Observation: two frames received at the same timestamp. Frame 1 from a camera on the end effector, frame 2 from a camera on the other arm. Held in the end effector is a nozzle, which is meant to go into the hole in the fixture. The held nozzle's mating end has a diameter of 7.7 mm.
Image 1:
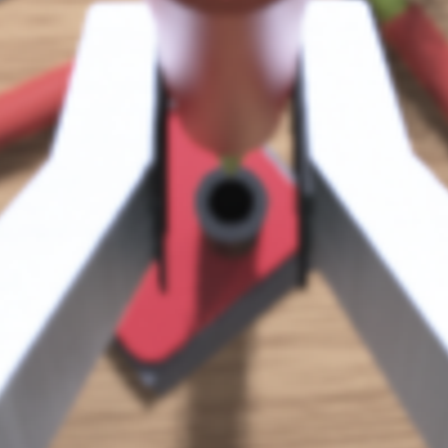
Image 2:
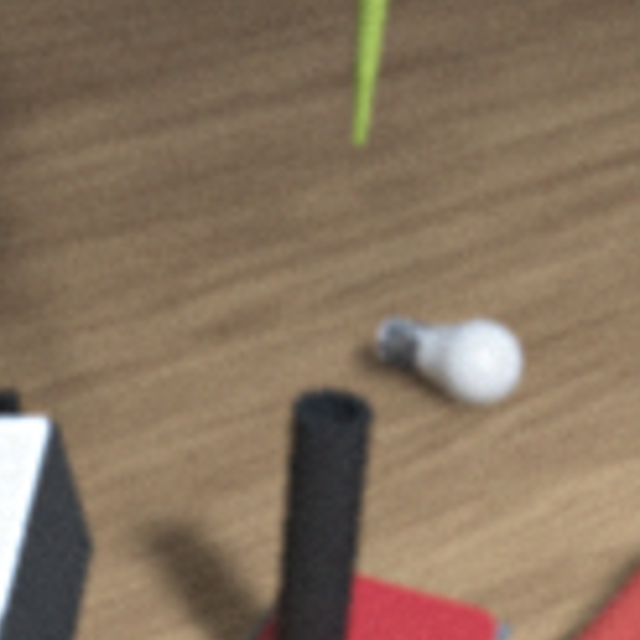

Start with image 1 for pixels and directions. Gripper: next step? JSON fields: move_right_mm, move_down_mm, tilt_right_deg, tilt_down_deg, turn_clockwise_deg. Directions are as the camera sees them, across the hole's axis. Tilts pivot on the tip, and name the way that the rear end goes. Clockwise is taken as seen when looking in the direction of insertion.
{"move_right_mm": 0.0, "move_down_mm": -0.1, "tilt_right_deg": 0, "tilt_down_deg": 0, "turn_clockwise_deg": 0}
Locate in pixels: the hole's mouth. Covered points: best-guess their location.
[231, 201]
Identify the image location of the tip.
[231, 169]
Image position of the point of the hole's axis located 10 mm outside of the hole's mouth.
[231, 195]
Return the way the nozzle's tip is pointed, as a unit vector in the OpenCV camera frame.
[0.00, 0.19, 0.98]
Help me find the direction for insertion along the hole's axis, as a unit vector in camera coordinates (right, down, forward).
[0.00, 0.20, 0.98]
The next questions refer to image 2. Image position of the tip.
[358, 142]
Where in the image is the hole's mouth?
[332, 409]
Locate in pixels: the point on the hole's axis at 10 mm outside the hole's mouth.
[338, 353]
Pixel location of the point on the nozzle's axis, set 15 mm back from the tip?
[368, 38]
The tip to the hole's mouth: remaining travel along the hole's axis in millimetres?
44.2 mm
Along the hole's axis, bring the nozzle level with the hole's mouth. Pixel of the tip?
[332, 409]
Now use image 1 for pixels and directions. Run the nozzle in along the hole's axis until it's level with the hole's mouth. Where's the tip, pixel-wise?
[231, 202]
